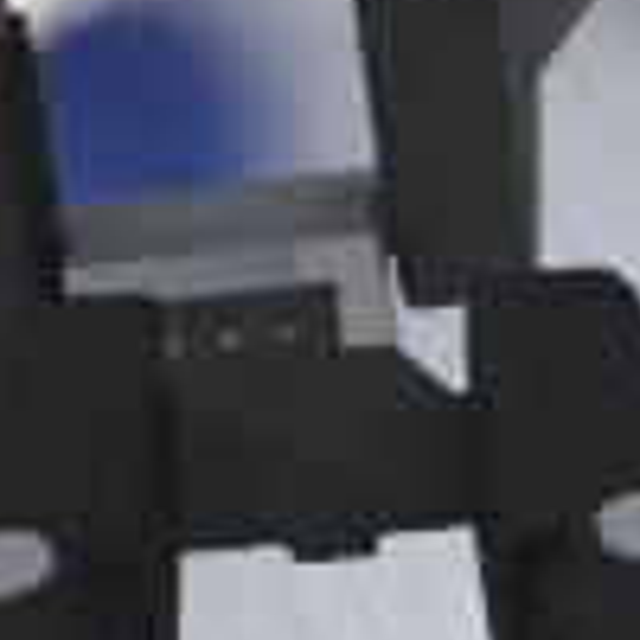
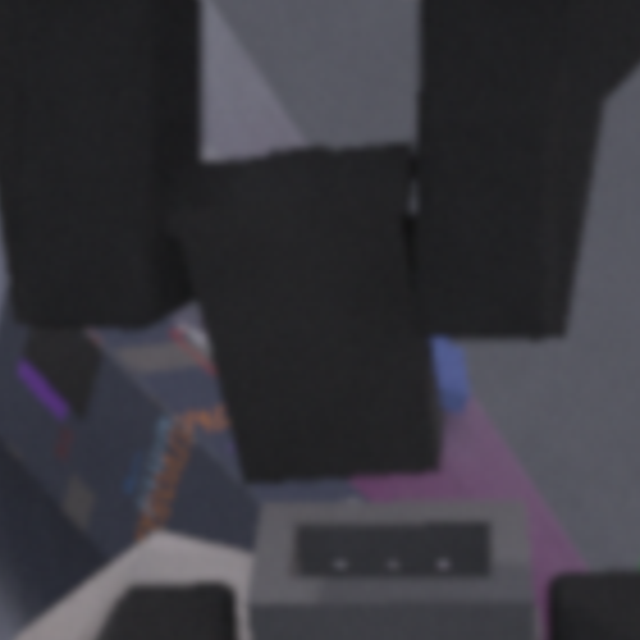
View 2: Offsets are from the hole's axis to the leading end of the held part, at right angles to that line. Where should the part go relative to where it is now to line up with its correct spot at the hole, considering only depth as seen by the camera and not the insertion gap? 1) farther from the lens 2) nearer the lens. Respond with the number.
2

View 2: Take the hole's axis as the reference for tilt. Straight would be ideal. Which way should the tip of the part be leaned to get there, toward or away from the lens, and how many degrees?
Toward the lens, 4°

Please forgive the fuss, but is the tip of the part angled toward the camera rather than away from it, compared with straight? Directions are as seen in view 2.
No

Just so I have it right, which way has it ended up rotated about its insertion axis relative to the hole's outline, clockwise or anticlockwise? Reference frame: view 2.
Clockwise

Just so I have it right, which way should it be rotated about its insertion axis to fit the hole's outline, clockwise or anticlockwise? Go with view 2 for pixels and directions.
Anticlockwise

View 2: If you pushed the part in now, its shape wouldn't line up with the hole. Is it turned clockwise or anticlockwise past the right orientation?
It's turned clockwise past it.

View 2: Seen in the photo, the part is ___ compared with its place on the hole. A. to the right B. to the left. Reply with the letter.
B

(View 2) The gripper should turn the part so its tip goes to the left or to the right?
So the tip goes to the left.

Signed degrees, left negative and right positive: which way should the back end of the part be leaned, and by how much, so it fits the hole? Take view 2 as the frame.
+7°
